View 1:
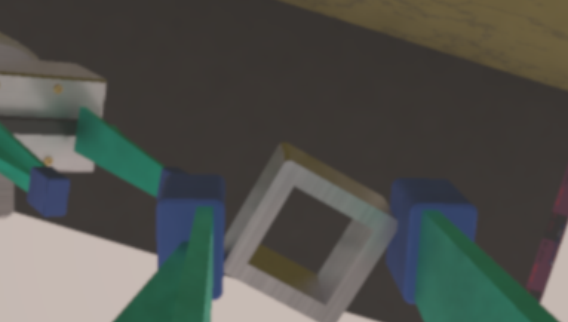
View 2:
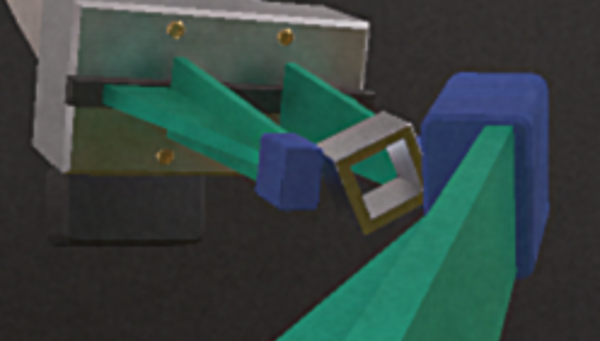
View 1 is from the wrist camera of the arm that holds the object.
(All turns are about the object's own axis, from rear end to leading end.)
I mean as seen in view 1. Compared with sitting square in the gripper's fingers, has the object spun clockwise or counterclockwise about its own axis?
clockwise
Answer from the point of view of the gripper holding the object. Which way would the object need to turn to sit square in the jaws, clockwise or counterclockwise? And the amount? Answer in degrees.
counterclockwise, 28°
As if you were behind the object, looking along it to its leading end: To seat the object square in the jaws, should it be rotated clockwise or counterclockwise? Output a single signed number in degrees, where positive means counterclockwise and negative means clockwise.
28
